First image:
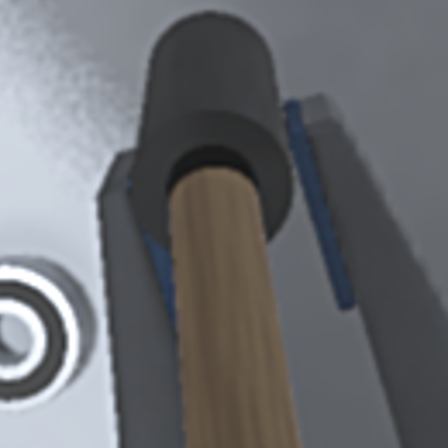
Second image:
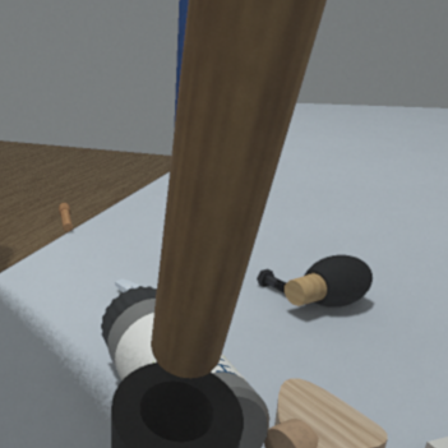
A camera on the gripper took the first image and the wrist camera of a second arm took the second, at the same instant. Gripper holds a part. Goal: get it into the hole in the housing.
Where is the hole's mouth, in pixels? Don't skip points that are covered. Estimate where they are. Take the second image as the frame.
(176, 409)
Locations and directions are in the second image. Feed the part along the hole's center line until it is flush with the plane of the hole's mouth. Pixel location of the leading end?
(179, 398)
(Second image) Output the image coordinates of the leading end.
(185, 350)
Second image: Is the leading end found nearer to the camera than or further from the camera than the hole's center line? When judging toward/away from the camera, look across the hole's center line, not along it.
Further
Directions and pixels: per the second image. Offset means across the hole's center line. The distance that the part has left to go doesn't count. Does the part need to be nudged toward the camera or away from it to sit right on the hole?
Toward it
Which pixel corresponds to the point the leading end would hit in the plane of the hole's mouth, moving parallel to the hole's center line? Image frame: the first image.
(213, 170)
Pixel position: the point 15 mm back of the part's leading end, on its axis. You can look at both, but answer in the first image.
(227, 312)
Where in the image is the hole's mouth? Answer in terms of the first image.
(212, 187)
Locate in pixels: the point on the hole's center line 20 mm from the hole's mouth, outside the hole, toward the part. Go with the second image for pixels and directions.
(192, 263)
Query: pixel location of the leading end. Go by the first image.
(213, 200)
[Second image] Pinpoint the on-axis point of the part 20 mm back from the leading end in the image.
(213, 209)
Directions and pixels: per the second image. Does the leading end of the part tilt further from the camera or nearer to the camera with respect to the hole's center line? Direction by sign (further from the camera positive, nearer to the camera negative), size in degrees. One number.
12
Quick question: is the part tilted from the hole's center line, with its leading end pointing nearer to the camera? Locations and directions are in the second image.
No
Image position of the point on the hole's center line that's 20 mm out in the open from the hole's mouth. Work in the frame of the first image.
(212, 282)
